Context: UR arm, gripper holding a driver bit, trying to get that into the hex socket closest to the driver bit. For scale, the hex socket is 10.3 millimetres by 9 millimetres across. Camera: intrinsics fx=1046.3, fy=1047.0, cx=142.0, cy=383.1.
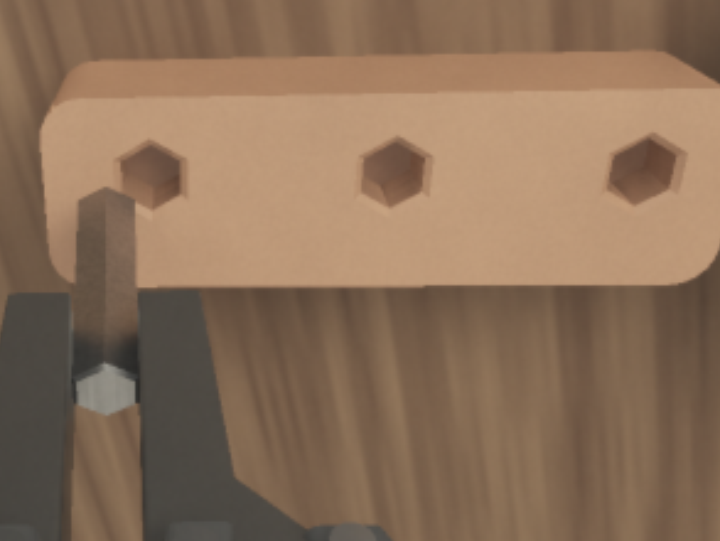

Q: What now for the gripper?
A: Swing the driver bit's tail end 7 degrees left and 16 degrees closer to the camera, pivoting on its leading end. Move the driver bit 5.5 mm right and 4.5 mm closer to the camera. Then guide it straight in.
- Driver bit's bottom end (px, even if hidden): x=106, y=210
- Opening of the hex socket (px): x=150, y=180
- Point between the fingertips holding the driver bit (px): x=105, y=335
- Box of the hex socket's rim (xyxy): [120, 148, 180, 211]
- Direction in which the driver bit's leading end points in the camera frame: [-0.02, -0.73, 0.68]
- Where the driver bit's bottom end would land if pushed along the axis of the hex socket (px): x=109, y=201
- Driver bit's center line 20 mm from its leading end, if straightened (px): x=93, y=264
